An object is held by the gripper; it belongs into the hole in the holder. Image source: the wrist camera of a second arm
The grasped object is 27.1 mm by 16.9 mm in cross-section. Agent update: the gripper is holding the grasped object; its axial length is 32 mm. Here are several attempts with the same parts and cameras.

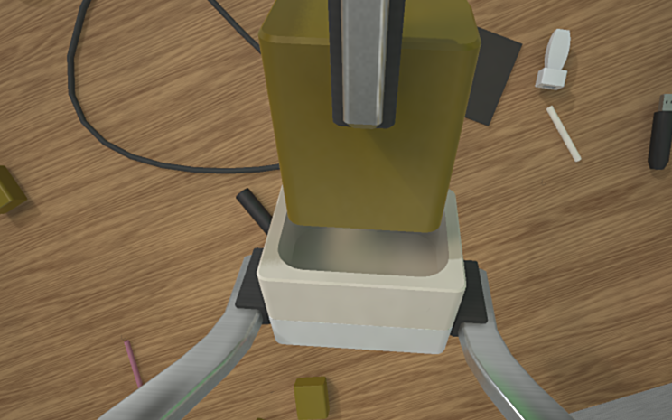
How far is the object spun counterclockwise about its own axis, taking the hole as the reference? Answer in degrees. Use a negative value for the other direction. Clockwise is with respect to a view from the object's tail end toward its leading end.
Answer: 0

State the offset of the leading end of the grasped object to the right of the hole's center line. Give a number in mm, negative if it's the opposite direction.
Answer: 0.0

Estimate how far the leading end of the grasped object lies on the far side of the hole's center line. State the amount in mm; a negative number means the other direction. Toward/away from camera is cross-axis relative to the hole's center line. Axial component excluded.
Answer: 0.0
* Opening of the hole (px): [364, 228]

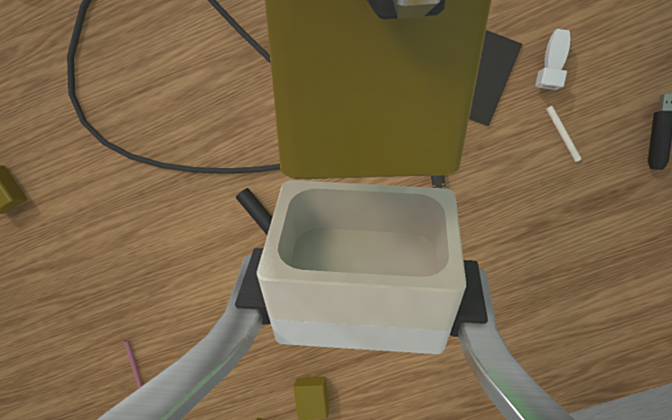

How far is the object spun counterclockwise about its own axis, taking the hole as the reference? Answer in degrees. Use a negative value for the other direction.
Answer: 10

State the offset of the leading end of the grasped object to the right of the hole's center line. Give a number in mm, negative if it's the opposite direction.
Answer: 0.0

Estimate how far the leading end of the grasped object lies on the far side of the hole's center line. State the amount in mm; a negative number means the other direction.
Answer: -2.5
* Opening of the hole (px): [364, 228]

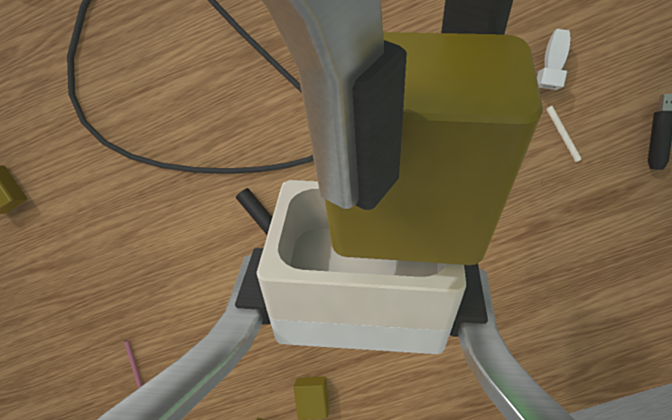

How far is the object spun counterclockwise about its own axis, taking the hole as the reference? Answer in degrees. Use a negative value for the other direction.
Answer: -2

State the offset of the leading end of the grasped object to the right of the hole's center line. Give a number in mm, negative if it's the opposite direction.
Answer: 8.3

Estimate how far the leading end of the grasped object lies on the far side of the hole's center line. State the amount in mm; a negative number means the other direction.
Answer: -2.9
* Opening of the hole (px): [364, 228]

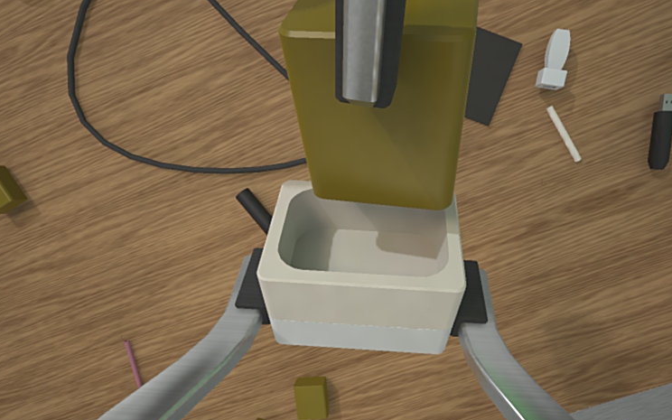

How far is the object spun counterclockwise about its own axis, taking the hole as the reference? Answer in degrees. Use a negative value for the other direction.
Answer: -8

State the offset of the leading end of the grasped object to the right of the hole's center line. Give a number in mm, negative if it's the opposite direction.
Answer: 3.7

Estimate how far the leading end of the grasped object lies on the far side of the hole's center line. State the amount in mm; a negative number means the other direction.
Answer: 8.2
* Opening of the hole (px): [364, 228]

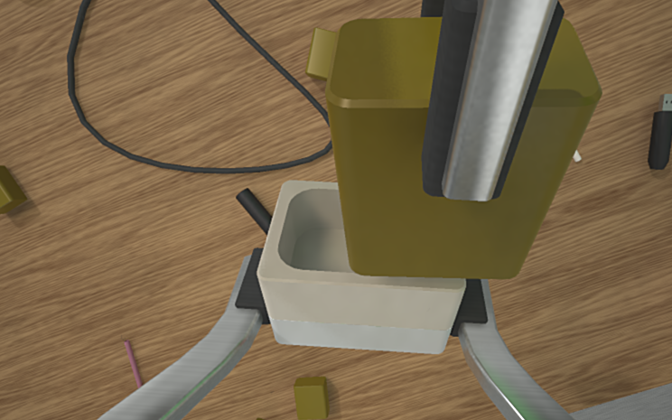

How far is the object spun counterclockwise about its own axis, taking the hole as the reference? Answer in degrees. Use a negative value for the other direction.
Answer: 0

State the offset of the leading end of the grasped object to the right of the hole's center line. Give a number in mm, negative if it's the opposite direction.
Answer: 12.3

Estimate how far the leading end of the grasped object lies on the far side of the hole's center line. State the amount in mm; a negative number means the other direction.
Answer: -9.3
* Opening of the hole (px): [364, 228]

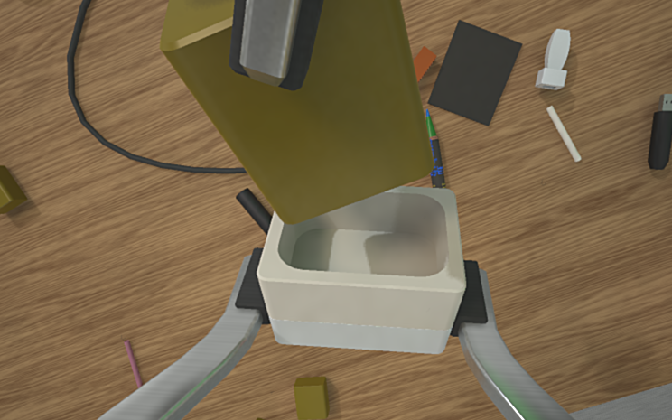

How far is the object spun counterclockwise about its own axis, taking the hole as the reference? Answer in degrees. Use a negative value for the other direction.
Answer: 15

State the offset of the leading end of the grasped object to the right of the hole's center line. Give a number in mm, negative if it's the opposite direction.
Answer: -2.8

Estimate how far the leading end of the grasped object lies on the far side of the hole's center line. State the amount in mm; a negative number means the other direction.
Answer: -0.1
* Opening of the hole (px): [364, 228]
